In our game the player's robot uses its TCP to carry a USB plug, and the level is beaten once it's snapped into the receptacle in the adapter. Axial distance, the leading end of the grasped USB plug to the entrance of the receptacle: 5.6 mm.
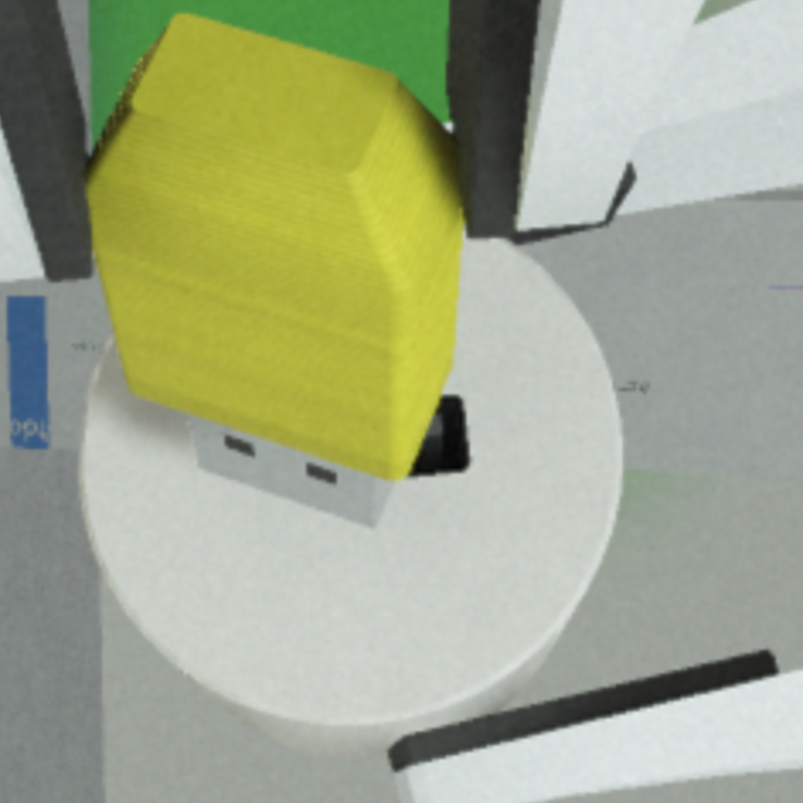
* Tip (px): (298, 469)
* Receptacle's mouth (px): (369, 442)
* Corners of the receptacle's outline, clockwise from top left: (268, 414), (463, 392), (472, 471), (275, 492)
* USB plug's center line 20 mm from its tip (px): (283, 305)
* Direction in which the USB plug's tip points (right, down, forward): [0.08, 0.39, 0.92]
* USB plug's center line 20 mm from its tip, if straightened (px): (276, 389)
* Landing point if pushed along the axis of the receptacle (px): (303, 487)
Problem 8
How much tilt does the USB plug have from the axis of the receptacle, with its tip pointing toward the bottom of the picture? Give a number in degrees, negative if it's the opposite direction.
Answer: +14
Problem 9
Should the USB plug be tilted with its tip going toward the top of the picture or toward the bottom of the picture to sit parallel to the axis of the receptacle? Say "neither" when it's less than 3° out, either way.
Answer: Up
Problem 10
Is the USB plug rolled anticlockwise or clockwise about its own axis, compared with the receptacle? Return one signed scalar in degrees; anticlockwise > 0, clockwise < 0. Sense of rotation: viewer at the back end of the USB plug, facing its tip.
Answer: -27
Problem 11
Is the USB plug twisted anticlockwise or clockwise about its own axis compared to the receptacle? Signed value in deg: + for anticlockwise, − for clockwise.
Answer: -27
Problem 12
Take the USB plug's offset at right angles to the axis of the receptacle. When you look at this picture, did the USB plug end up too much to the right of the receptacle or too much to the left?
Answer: left
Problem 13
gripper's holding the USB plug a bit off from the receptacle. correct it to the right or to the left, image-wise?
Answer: to the right
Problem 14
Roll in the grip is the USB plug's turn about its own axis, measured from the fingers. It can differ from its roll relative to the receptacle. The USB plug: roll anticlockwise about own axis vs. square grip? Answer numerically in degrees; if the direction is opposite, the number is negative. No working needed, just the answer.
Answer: -27
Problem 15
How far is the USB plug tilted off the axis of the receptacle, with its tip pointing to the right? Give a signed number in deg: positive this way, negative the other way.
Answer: -1
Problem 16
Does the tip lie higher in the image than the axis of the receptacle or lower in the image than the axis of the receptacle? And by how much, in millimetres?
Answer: Lower, 2.9 mm
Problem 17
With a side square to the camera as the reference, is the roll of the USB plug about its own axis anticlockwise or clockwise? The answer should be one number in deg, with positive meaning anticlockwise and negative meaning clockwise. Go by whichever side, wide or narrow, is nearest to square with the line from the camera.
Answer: -27
